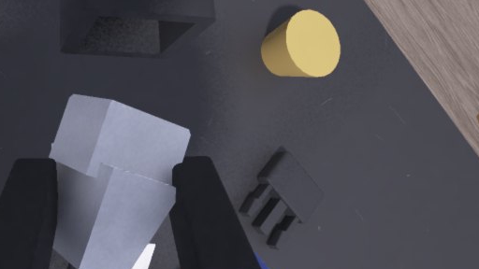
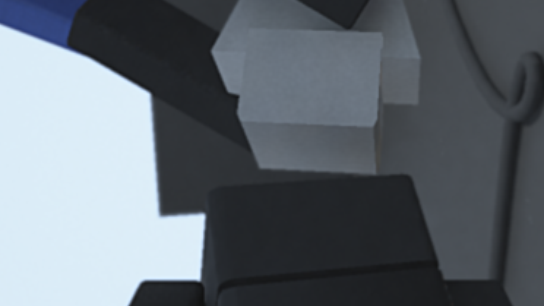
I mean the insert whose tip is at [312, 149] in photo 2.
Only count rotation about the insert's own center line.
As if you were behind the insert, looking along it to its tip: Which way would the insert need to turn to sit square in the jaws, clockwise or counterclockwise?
counterclockwise
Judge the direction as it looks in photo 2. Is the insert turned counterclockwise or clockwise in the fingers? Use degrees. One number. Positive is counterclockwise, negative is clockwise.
29
